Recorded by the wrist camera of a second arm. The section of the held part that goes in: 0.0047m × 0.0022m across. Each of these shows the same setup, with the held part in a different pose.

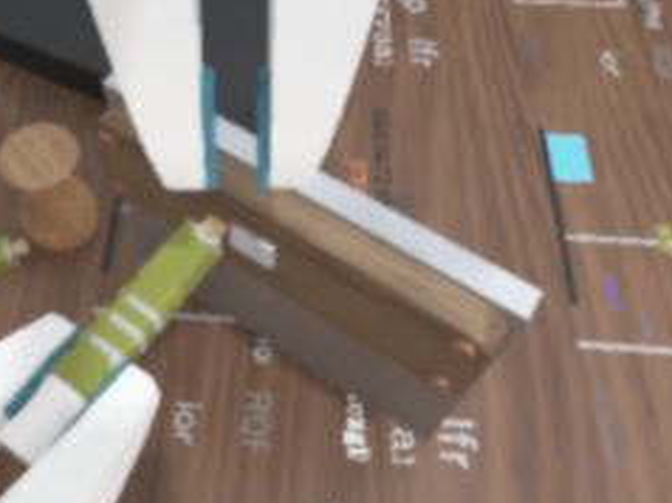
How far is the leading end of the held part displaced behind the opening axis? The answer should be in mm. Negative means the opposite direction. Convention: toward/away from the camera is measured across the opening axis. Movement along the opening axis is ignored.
-4.3

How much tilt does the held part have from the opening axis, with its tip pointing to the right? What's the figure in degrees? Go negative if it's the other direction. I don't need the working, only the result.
2

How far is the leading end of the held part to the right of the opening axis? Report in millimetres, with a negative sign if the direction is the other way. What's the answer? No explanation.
-9.8

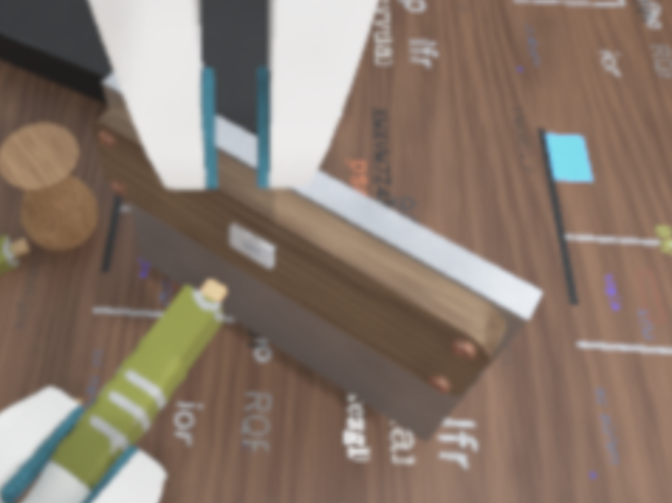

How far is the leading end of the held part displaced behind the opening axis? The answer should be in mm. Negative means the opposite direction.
-4.0

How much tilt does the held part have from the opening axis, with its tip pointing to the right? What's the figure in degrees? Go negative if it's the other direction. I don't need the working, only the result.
0
